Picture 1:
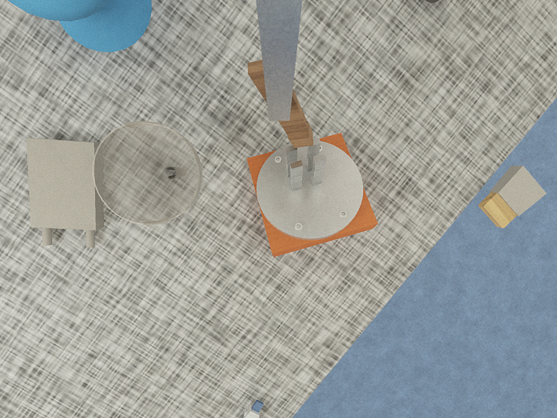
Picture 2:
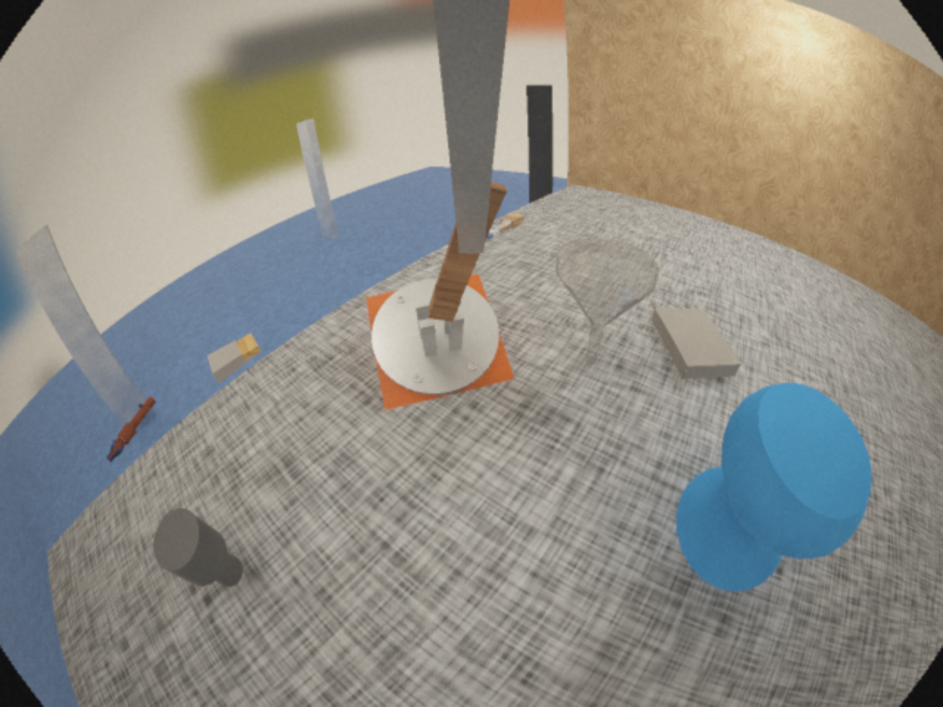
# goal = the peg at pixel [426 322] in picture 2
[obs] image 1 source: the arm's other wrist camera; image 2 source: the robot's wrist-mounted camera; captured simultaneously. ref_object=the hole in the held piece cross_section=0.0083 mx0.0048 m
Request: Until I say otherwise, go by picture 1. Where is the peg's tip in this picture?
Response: x=314, y=141

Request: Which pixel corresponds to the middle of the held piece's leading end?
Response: x=303, y=140

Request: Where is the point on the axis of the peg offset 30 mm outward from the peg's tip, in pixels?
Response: x=317, y=113

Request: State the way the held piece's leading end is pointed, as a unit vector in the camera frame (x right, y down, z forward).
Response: [0.28, 0.16, 0.95]

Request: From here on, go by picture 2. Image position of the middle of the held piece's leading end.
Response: x=440, y=313

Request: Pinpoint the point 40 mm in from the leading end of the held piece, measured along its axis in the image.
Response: x=461, y=255

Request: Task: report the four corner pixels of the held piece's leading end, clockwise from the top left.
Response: x=428, y=304, x=453, y=308, x=453, y=322, x=428, y=318

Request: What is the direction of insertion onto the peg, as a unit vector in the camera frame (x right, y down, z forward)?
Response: [-0.06, 0.39, 0.92]

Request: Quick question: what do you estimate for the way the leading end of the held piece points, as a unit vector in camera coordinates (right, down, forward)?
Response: [-0.28, 0.51, 0.81]

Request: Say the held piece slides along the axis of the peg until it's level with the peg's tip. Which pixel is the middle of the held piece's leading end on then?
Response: x=441, y=319

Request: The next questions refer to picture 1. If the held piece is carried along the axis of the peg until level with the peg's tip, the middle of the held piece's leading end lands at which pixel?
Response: x=303, y=145

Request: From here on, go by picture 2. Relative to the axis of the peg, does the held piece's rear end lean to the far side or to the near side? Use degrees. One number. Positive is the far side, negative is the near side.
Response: 7

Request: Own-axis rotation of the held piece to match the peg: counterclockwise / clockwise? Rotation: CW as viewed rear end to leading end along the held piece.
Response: counterclockwise

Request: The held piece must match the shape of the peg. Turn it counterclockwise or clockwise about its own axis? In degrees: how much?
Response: counterclockwise, 15°

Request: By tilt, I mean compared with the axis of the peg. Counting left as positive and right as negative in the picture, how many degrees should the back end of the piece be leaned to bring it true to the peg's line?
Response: 14°

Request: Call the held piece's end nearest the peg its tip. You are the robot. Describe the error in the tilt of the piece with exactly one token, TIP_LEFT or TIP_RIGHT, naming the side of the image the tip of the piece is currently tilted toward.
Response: TIP_LEFT

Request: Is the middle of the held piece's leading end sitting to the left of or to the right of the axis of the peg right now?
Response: right

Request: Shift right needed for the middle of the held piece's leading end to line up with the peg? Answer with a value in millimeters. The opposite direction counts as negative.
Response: -7.6

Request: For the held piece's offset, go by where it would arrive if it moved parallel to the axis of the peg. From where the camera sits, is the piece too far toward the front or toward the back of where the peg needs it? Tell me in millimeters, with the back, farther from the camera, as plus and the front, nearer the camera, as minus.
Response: +1.2 mm
